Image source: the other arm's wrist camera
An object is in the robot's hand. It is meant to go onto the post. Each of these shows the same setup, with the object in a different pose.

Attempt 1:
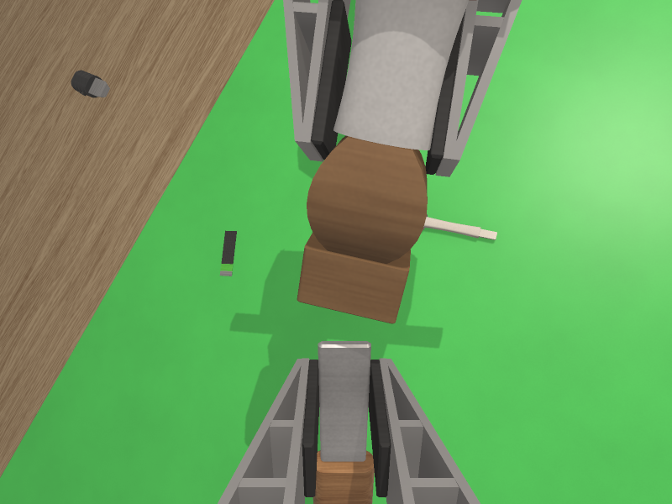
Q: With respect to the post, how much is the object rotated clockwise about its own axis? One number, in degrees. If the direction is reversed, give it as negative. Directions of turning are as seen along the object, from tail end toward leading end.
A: 10
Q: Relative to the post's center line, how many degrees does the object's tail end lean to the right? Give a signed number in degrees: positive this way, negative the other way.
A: 9
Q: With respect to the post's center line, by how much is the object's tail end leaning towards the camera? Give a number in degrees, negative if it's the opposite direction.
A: -2
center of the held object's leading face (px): [348, 300]
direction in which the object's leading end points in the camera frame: [-0.16, 0.88, 0.44]

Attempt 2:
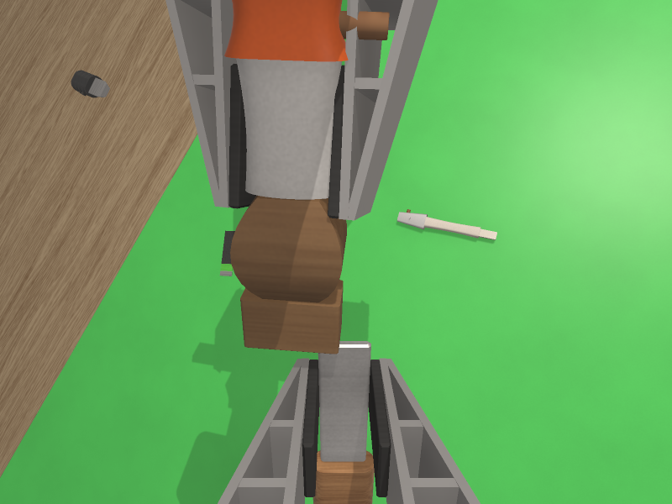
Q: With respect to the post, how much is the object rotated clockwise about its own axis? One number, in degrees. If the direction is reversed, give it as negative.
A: 5
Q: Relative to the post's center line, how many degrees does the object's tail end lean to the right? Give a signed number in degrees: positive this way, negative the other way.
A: 2
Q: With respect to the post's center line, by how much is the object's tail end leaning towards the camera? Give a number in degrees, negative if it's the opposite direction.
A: -1
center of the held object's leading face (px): [294, 336]
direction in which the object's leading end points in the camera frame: [-0.03, 0.88, 0.47]

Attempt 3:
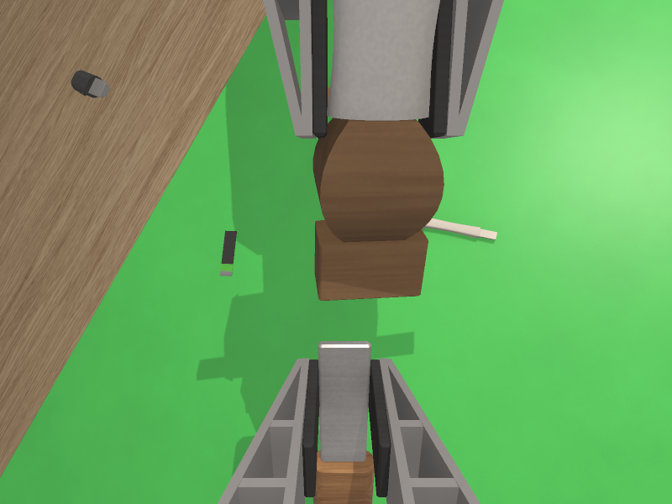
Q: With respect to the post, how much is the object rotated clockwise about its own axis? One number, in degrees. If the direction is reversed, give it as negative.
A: -7
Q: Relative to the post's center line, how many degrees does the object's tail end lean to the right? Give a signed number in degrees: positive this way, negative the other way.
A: 2
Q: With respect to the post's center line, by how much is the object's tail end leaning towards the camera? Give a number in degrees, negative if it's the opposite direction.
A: 1
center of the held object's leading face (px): [366, 284]
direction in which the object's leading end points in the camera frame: [-0.03, 0.87, 0.50]

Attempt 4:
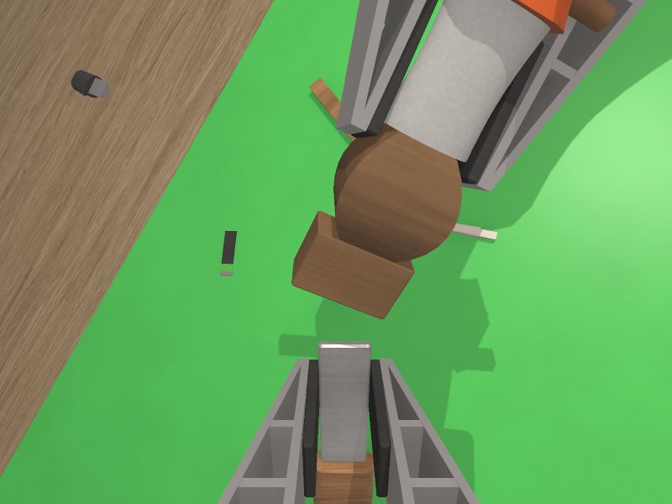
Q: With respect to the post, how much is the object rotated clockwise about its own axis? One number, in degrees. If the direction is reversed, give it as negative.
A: -2
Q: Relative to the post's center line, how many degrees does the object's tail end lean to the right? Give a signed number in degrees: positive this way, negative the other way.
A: 26
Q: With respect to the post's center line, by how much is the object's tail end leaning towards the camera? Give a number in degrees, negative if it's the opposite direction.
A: -1
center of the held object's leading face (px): [337, 289]
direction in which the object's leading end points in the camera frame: [-0.44, 0.79, 0.42]

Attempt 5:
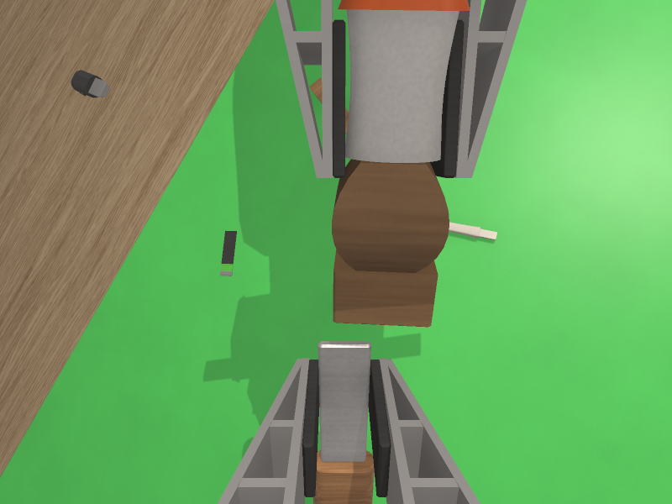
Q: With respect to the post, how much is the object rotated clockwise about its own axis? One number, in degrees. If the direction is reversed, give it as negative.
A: 3
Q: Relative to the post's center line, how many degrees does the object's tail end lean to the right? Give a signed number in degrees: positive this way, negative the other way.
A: 1
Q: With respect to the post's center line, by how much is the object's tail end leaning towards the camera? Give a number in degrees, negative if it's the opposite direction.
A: 0
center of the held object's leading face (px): [381, 311]
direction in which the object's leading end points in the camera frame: [-0.01, 0.88, 0.47]

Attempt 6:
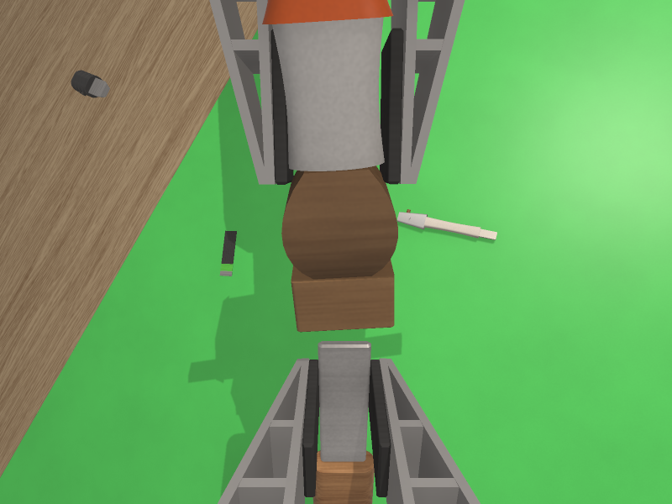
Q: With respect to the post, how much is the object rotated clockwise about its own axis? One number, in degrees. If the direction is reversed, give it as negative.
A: -1
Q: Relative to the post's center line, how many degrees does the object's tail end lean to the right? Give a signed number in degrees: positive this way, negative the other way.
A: -3
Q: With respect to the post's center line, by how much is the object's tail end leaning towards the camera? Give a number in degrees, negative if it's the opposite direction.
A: 0
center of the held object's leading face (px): [344, 315]
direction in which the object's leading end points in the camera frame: [0.06, 0.87, 0.48]

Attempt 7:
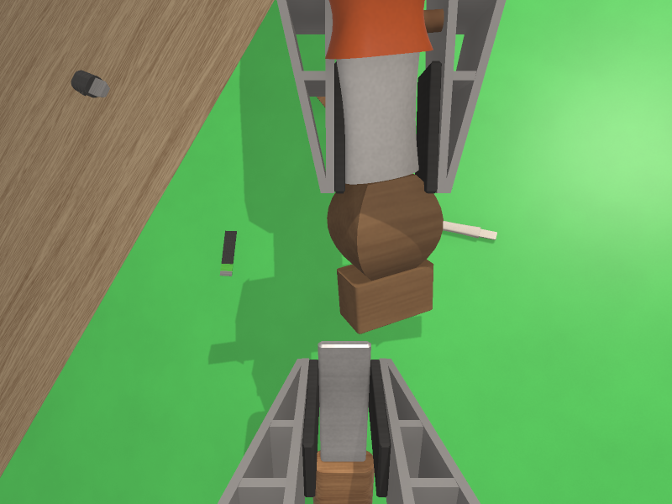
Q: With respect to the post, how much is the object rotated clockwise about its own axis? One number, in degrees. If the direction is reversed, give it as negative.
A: -25
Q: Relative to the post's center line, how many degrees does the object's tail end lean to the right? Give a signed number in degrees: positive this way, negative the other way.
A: -4
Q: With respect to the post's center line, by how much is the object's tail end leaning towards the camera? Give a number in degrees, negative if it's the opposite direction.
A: -3
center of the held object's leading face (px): [386, 311]
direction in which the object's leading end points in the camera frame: [0.07, 0.90, 0.43]

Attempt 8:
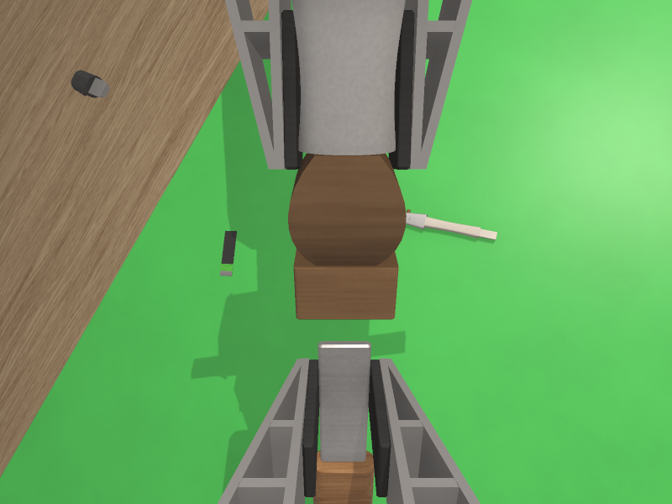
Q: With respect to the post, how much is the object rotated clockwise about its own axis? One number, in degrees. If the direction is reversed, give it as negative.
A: 0
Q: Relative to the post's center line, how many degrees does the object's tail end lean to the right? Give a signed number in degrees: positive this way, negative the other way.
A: 0
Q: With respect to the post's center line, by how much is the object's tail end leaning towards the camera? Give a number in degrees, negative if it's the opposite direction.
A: 0
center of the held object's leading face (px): [345, 305]
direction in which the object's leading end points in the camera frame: [0.00, 0.88, 0.48]
